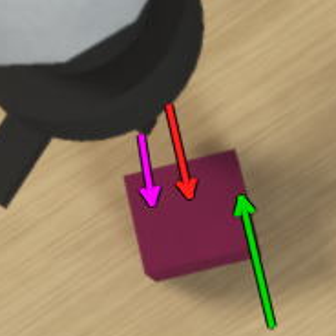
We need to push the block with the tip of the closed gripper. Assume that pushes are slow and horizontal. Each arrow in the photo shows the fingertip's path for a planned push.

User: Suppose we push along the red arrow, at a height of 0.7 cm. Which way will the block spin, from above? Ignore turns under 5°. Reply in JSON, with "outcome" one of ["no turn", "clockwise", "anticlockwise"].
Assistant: {"outcome": "no turn"}
